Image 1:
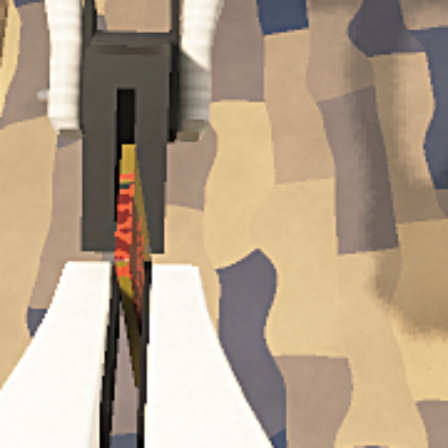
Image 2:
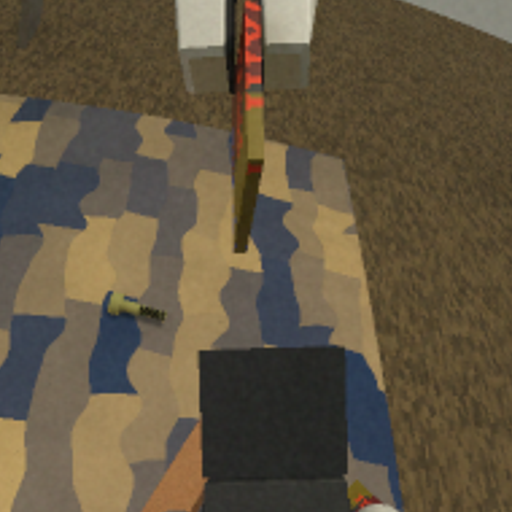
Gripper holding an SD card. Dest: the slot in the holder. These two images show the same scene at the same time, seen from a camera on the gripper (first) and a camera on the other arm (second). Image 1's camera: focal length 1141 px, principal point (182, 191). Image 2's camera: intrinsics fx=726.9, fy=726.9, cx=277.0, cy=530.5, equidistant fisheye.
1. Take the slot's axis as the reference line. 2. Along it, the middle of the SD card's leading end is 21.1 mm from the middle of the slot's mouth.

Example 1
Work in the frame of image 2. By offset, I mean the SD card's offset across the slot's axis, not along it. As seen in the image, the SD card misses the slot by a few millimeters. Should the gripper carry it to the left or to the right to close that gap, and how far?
To the right, 3.0 mm
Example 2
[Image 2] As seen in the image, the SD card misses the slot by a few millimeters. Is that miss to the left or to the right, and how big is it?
To the left, 3.0 mm
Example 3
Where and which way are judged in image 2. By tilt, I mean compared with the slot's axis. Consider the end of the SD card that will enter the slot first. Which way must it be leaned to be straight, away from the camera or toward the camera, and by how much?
Away from the camera, 19°
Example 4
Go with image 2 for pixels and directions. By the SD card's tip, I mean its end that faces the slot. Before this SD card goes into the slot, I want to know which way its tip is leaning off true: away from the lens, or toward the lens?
Toward the lens
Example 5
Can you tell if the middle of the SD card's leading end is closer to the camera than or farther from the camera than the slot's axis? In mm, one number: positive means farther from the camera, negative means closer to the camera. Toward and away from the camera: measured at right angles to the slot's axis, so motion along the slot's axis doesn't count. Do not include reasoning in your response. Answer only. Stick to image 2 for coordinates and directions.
3.7
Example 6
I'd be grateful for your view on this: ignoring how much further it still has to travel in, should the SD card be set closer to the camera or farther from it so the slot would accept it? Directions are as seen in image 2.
closer
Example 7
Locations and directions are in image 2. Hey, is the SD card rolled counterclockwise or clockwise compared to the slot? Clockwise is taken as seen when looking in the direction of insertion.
Counterclockwise
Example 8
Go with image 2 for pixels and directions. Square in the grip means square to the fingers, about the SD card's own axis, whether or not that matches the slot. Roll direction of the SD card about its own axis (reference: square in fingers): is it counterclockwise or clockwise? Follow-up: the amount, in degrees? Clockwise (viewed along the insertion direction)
Counterclockwise, 8 degrees
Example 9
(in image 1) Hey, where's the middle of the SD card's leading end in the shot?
(137, 204)
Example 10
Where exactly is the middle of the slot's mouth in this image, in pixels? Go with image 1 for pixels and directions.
(124, 156)
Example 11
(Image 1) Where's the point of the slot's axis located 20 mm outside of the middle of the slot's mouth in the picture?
(120, 181)
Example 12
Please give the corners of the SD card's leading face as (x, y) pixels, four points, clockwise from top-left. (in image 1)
(122, 144), (135, 143), (152, 261), (140, 262)
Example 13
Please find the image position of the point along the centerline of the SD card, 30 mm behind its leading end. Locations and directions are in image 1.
(132, 318)
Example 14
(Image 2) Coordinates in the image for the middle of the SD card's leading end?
(247, 211)
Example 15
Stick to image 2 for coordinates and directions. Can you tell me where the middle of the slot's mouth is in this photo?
(273, 358)
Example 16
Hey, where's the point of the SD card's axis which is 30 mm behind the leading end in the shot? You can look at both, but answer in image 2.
(244, 62)
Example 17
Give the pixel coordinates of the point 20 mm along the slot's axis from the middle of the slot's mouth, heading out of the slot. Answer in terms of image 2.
(269, 211)
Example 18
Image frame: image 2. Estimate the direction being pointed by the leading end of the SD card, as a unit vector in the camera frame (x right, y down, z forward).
[0.03, 0.99, -0.14]
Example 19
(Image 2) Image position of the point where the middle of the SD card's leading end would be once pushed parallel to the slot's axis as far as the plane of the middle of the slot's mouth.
(250, 360)
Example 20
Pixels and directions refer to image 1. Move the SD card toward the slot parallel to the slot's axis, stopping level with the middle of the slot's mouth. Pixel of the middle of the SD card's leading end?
(140, 175)
